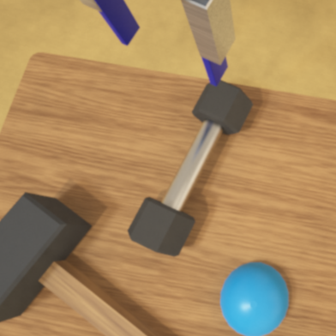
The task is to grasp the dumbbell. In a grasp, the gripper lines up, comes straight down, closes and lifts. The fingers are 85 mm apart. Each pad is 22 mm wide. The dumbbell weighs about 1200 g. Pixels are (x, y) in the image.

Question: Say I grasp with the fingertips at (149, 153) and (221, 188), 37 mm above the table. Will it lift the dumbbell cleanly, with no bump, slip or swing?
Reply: No.
